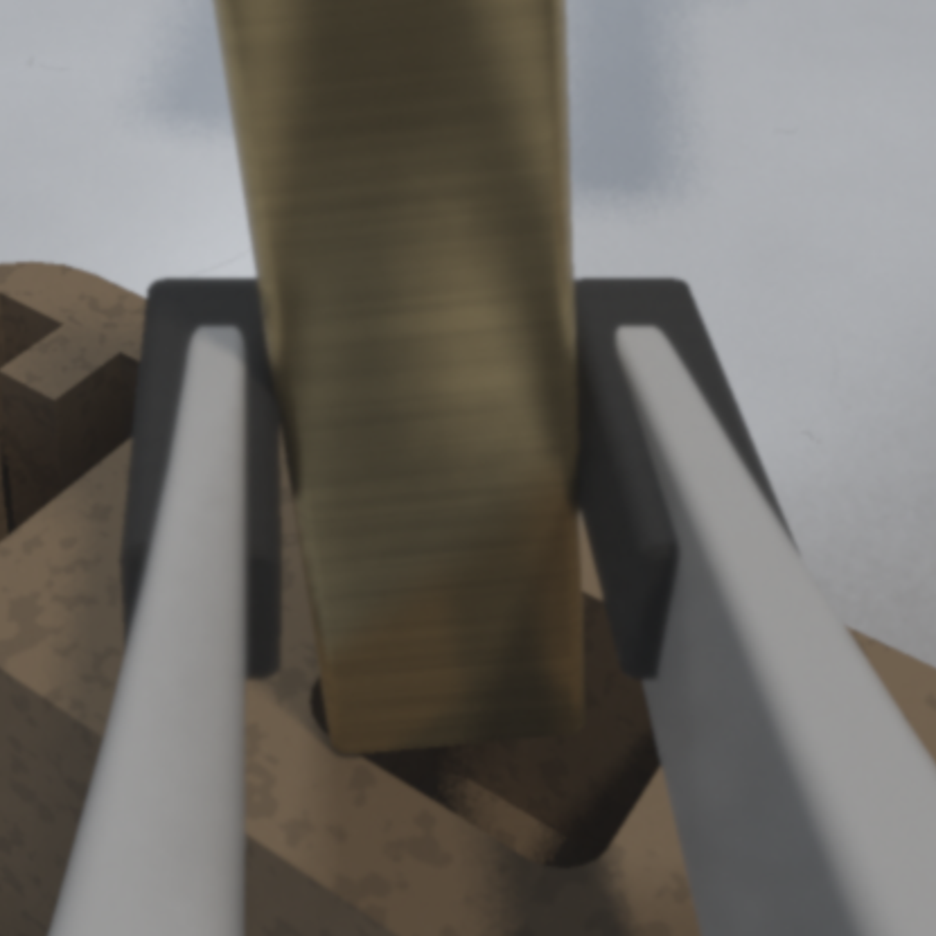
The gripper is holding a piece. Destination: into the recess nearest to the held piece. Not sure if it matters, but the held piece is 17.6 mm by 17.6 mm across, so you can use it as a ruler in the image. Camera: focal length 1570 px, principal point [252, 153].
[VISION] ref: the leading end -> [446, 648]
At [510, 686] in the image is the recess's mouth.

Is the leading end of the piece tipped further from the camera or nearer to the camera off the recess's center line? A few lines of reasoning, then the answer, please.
If it were straight, the piece would be seen about 42° from end-on
It's seen about 40° from end-on
Its rear end leans 42 - 40 = 2° nearer to the camera, so its leading end points further from the camera
So: Further
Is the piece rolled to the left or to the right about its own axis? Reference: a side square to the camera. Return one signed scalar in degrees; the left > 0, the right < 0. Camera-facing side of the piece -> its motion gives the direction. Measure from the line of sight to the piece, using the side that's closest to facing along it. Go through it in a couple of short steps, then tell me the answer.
Across its leading end, its midline runs from [336, 658] to [557, 638]
Square to the camera, that would run from [336, 655] to [557, 641]
So it's rolled about 2° to the right
So: -2
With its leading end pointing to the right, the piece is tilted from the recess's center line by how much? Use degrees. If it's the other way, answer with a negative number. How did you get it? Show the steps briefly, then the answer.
Leading end at [446, 648]
50 mm back along its center line: [389, 50]
If it were straight, that would be at [501, 33]
The difference has a component of 107.4 px to the left
At about 17.71 px/mm, that's 107.4 / 17.71 = 6.1 mm
Its rear end leans asin(6.1 / 50) = 7° that way, so its leading end points to the right
So: 7
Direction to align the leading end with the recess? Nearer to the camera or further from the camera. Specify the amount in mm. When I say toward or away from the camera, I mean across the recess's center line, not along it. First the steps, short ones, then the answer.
Leading end at [446, 648], recess at [510, 686]
Gap along the axis ≈ 1.4 mm
Pushed straight in, it lands at [445, 661]
Its miss has a component of 14.5 px further from the camera
Scale that way ≈ 10.7 px/mm
Offset = 14.5 / 10.7 = 1.4 mm
So: Nearer, 1.4 mm
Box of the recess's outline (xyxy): [287, 527, 726, 891]
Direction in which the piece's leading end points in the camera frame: [0.13, 0.84, 0.52]
